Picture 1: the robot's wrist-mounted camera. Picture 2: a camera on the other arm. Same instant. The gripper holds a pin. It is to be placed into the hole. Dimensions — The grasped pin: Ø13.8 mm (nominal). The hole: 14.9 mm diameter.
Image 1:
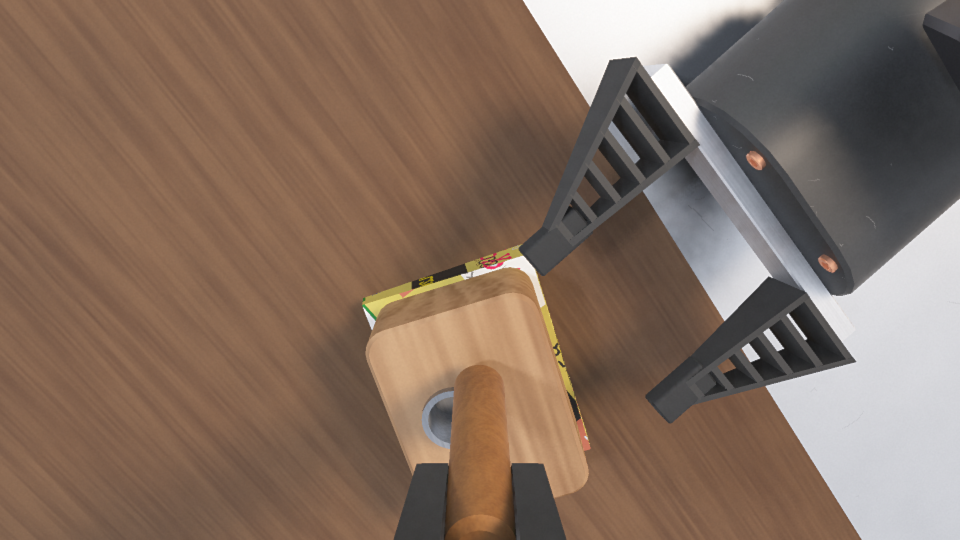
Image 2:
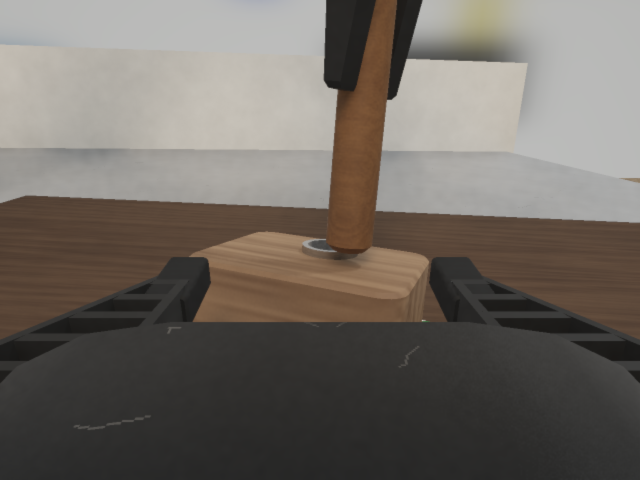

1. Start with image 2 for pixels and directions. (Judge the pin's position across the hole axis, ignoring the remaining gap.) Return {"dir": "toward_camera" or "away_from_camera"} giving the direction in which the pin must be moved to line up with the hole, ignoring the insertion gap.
{"dir": "away_from_camera"}
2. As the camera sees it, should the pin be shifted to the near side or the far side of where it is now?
the far side
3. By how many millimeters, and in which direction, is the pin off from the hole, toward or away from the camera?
13.0 mm toward the camera
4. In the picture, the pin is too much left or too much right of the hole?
Too much right
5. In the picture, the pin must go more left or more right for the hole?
More left
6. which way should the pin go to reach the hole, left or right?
left
